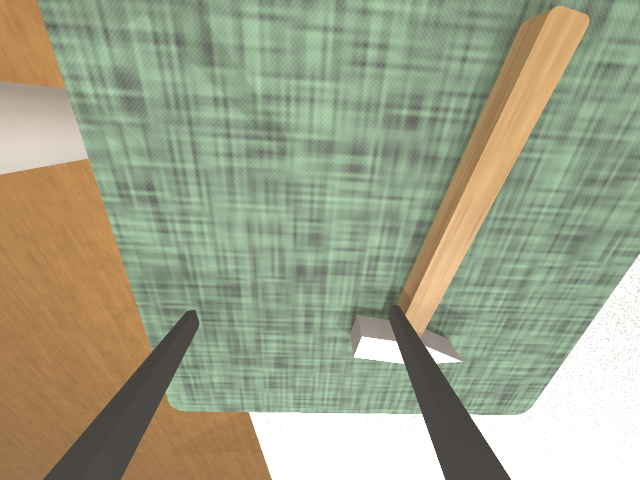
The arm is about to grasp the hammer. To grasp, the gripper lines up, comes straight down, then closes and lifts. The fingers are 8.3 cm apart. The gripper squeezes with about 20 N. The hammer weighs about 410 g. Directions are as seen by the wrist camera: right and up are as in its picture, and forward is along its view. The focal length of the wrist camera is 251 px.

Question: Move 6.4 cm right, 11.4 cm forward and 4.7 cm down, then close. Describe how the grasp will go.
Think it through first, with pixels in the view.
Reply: Open fingertips: (332, 329) and (426, 327)
Their height above the table: 0.9 cm
Way in: clear.
The fingers overlap it by 1.6 cm from their tips.
Width at the pads: 5.7 cm
Once gripped, the pads press on it about 15° from head-on.
Weight: about 410 g
Center of mass: (403, 328), 1.0 cm horizontally from the middle of where it's gripped
The pads can hold that.
Answer: It's held firmly, and lifts cleanly.
